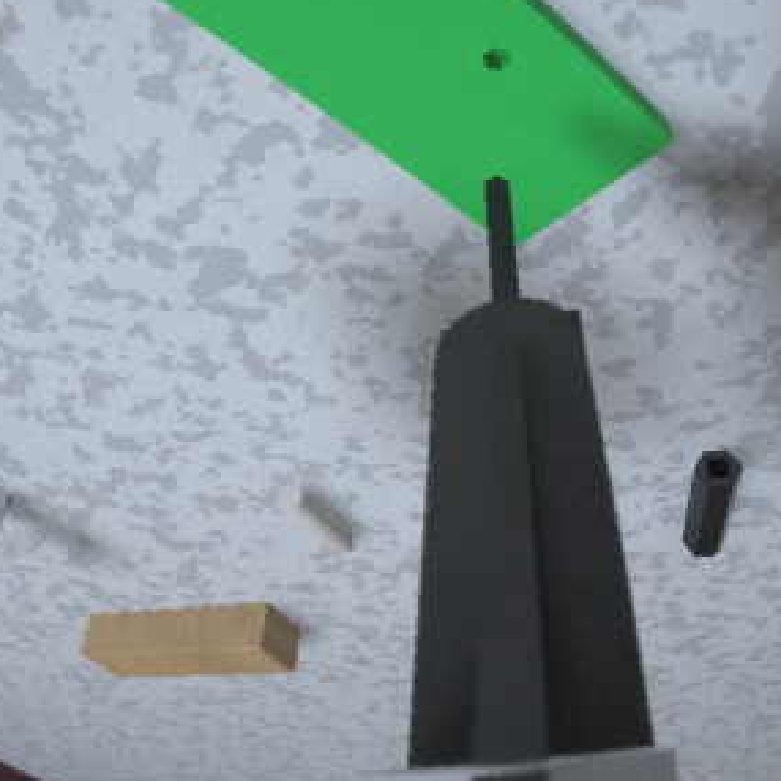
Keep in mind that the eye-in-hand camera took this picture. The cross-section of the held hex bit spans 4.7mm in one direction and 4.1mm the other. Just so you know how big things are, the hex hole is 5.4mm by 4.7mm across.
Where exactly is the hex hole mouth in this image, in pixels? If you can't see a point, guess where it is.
(497, 60)
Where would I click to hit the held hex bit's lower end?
(496, 186)
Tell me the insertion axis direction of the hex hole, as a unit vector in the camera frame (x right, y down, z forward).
[0.07, -0.80, 0.59]
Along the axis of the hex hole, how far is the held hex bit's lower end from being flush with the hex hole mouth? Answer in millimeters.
34.3 mm
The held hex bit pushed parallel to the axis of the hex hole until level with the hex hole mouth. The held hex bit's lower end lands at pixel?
(497, 72)
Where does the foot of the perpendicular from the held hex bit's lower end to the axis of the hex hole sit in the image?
(497, 173)
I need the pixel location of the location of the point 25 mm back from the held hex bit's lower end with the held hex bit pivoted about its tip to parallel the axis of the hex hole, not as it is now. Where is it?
(495, 297)
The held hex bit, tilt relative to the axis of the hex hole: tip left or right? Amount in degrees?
left, 3 deg
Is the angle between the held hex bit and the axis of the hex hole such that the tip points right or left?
left
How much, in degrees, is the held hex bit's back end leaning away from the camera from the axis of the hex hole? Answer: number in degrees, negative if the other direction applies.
-3
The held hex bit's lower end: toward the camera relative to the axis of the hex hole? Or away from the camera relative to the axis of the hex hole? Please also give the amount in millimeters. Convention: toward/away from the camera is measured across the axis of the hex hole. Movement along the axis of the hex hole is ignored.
away, 2.7 mm
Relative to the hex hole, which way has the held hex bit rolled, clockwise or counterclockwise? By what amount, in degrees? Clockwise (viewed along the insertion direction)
Unclear from this view: probably between 17 deg clockwise and 14 deg counterclockwise. I'd look again from closer, or from another side.
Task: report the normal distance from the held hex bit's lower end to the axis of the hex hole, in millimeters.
2.7 mm
